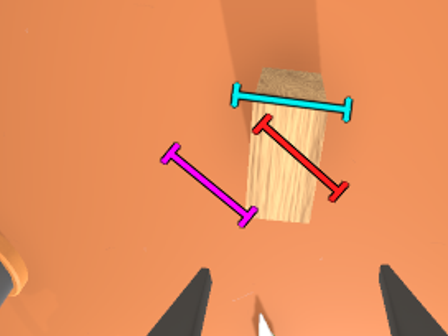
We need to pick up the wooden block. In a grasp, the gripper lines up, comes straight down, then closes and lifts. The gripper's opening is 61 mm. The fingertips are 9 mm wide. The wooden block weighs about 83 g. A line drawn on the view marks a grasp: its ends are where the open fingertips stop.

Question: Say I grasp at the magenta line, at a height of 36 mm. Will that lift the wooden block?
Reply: No.
